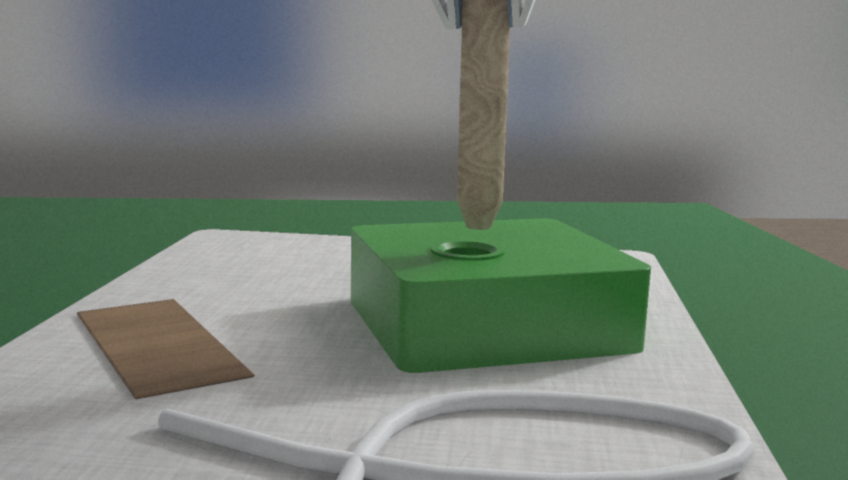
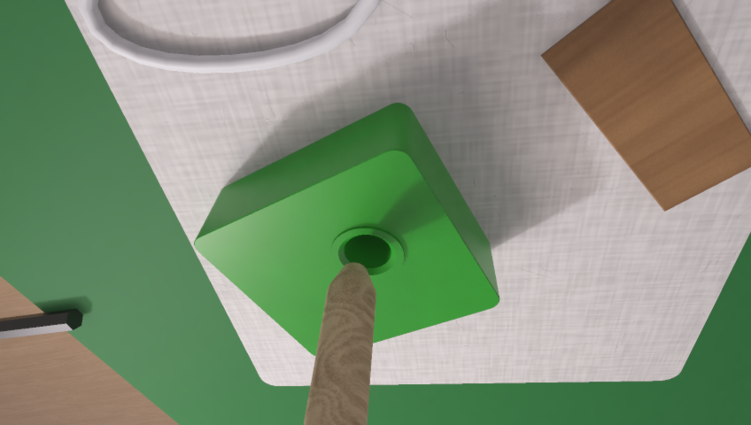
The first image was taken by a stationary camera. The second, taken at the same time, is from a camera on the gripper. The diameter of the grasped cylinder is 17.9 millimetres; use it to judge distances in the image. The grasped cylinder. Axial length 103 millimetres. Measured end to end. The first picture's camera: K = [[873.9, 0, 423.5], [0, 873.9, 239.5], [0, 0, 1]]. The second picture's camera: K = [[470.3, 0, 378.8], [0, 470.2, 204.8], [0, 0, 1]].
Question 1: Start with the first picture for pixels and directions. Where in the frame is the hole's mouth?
x=467, y=248
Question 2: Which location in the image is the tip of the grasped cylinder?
x=478, y=227
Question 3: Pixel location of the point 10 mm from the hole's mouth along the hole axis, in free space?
x=468, y=223
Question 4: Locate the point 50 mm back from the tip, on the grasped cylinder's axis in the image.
x=483, y=97
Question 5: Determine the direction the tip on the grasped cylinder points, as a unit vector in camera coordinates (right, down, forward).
[-0.02, 0.97, 0.23]
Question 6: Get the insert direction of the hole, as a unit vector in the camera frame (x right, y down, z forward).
[-0.03, 0.97, 0.23]
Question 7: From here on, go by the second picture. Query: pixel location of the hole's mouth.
x=367, y=255
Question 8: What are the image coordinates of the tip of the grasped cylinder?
x=354, y=271
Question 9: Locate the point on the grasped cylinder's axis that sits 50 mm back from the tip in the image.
x=339, y=395
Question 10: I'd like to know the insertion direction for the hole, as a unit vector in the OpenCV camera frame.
[0.06, -0.63, 0.77]
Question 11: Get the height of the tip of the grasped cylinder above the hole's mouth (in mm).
9 mm
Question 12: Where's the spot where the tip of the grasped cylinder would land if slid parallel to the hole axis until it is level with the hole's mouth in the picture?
x=356, y=254
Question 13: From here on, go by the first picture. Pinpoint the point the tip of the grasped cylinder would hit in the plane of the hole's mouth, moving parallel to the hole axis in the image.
x=477, y=249
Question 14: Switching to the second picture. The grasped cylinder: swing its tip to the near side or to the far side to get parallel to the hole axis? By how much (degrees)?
0°
